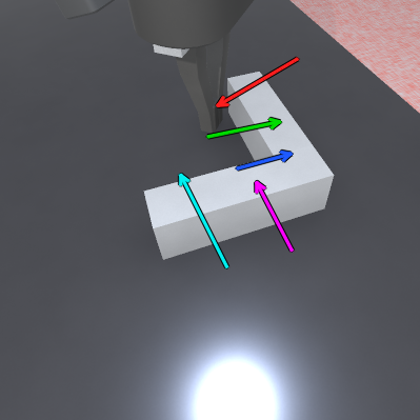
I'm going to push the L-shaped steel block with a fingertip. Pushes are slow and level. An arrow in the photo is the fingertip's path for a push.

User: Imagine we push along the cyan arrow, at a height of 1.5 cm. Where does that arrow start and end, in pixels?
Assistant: From (226, 266) to (180, 175)

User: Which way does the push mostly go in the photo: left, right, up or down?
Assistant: up

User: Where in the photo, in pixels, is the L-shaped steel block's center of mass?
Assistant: (252, 163)

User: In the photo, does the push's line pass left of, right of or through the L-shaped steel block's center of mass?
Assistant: Left of it

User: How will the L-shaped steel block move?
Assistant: It slides, and turns clockwise by about 40° (seen from above).
